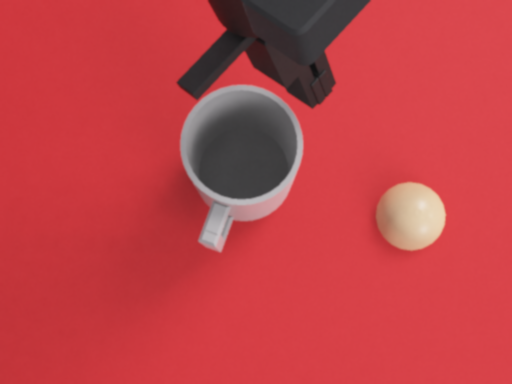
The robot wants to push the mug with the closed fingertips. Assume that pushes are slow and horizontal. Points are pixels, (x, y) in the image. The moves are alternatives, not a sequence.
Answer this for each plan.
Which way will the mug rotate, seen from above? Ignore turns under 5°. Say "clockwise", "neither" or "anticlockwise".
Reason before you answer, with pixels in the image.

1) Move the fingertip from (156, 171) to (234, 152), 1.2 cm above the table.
Center of mass: (240, 169)
Looking along the push, its line passes 2.1 cm left of the center of mass.
Pushing on the left turns it clockwise.
Answer: clockwise

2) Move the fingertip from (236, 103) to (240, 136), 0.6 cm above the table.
Center of mass: (240, 169)
Looking along the push, its line passes 0.3 cm left of the center of mass.
That leaves almost no lever to turn it.
Answer: neither
